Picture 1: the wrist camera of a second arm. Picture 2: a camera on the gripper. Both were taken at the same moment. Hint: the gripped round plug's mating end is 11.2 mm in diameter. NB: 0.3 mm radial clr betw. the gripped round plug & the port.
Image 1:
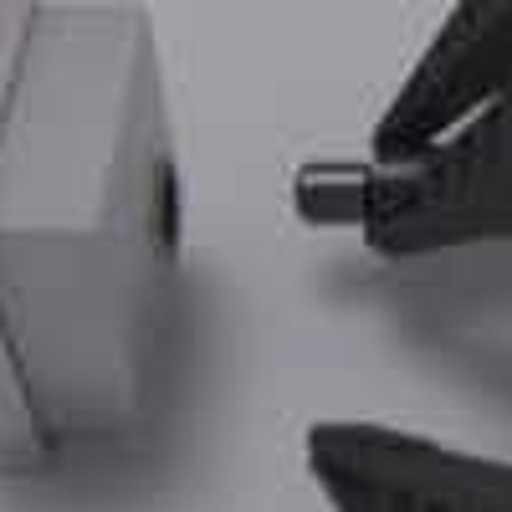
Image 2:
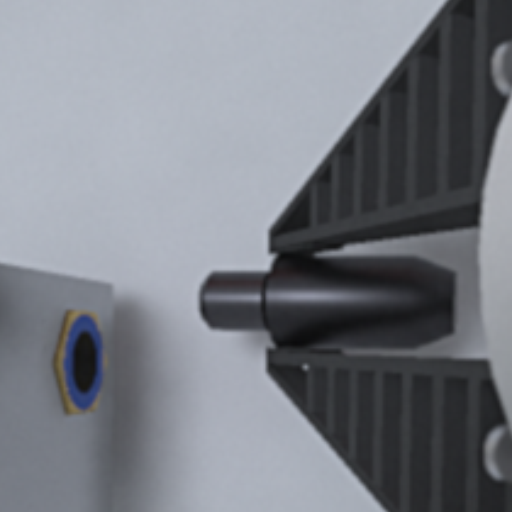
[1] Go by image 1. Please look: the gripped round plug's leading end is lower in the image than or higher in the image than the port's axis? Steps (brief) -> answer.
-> Tip at [298, 193], port at [169, 212]
Gap along the axis ≈ 20.4 mm
Pushed straight in, it lands at [184, 192]
Its miss has a component of 19.6 px up in the image
Scale that way ≈ 5.78 px/mm
Offset = 19.6 / 5.78 = 3.4 mm
Answer: higher
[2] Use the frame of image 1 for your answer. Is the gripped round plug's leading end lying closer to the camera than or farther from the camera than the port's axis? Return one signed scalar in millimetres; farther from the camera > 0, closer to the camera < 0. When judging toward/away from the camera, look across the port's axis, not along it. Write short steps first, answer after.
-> Image 1: tip at [298, 193], port at [169, 212]
Image 2: tip at [205, 300], port at [84, 362]
Let g be the gap along the axis, d the offset away from image 1's camera, and s the offset downward in image 1
s ≈ -3.4 mm
In image 1 it looks 22.6 mm out along the axis: 0.98 g + 0.19 d = 22.6
In image 2 it looks -11.7 mm across the axis (down is positive): -0.69 d + 0.73 s = -11.7
Solving: g = 20.5 mm, d = 13.4 mm
Answer: 13.4
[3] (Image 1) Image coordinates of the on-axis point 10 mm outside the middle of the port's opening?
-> [228, 212]
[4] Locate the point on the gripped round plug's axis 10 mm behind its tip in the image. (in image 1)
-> [354, 192]
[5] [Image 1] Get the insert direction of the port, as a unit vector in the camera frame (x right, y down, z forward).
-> [-1.00, -0.01, 0.07]
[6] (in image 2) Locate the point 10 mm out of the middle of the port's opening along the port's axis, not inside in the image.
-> [137, 362]
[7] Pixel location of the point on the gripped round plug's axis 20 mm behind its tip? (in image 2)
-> [310, 301]
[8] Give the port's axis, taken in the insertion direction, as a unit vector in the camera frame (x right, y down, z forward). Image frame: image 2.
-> [-0.98, -0.01, 0.18]
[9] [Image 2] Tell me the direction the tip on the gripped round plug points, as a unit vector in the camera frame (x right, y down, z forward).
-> [-0.97, -0.02, 0.23]
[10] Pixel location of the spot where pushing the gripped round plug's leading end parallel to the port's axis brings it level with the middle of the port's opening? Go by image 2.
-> [102, 300]
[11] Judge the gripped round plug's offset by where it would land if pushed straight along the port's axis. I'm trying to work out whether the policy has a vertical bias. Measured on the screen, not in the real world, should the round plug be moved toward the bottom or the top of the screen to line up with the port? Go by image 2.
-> Bottom
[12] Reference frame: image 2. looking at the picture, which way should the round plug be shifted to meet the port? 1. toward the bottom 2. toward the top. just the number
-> 1
